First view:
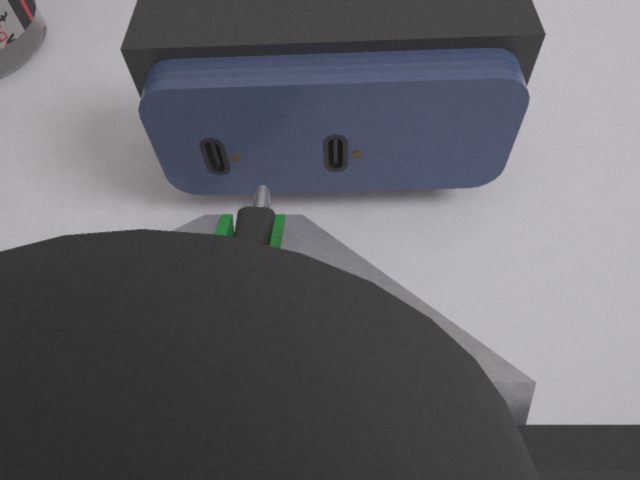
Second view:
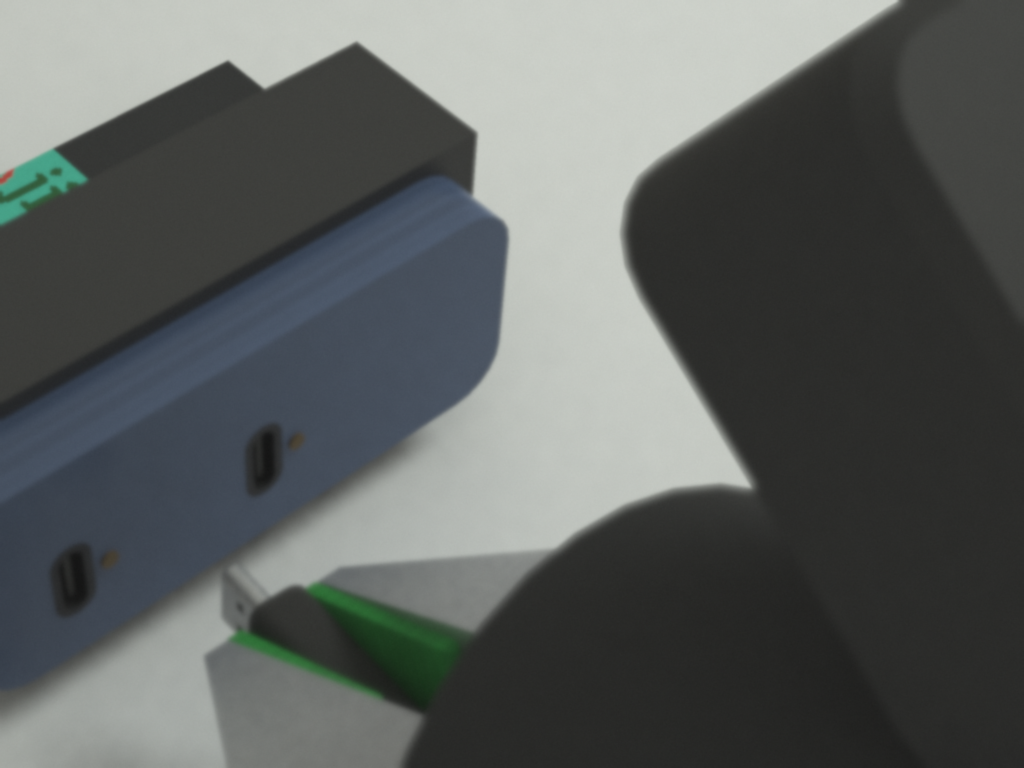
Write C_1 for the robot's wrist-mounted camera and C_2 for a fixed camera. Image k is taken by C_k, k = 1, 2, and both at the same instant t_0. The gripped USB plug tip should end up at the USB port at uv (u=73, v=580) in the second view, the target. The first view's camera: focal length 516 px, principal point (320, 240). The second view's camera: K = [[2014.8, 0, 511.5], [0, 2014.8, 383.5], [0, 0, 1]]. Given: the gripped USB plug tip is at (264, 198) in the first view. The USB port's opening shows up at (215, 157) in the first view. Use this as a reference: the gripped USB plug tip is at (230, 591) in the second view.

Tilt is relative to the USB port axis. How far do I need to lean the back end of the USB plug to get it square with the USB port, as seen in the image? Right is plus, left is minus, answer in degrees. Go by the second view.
2.2°

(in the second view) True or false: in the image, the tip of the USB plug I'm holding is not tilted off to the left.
True

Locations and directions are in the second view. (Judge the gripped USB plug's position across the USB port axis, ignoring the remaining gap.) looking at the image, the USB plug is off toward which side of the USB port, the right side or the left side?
the right side

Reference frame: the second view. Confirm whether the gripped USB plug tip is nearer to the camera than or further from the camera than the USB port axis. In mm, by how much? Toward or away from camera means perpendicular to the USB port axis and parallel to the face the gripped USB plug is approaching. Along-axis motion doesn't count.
3.1 mm further

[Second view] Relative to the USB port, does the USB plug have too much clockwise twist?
Yes.

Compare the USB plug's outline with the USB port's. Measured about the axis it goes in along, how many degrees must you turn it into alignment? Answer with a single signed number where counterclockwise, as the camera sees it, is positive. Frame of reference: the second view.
+2.3 degrees
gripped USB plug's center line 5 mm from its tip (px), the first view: (261, 220)
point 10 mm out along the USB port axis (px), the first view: (209, 196)
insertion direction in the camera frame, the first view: [0.00, -0.83, 0.56]
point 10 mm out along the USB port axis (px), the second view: (134, 644)
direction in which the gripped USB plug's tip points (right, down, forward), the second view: [-0.66, -0.59, 0.47]
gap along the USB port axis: 11.4 mm
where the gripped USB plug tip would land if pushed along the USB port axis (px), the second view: (159, 521)
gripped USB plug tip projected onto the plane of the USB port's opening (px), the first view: (267, 153)

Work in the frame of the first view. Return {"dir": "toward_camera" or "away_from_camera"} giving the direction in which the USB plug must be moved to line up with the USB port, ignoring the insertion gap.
{"dir": "away_from_camera"}

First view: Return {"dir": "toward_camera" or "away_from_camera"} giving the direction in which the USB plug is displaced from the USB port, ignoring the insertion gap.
{"dir": "toward_camera"}

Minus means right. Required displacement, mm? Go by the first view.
10.0 mm

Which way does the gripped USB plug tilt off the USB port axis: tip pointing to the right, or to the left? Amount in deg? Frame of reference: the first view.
2.2 degrees right
